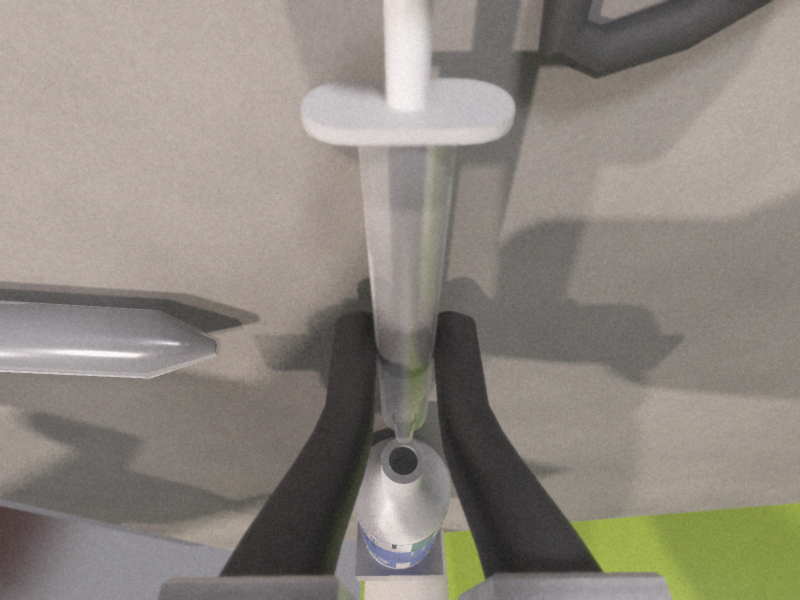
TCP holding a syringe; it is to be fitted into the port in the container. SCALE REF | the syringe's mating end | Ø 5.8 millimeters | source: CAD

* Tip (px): (404, 434)
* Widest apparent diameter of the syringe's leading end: 18 px
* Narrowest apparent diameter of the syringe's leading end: 17 px
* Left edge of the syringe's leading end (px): (395, 434)
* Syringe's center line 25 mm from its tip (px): (404, 388)
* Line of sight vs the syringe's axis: 22.1°
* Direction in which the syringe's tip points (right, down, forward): [0.00, 0.65, 0.76]
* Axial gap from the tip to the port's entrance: 13.1 mm
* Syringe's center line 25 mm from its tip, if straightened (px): (407, 390)
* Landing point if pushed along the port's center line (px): (403, 452)
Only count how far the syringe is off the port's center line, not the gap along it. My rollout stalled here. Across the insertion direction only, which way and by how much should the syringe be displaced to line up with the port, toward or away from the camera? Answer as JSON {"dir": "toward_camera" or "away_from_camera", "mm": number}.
{"dir": "toward_camera", "mm": 2.0}
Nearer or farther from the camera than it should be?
farther
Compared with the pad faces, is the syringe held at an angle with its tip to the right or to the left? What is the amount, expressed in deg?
Right, 1.1°
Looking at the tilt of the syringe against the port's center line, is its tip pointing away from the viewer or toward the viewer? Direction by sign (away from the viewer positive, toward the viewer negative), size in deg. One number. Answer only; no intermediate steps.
-0.6
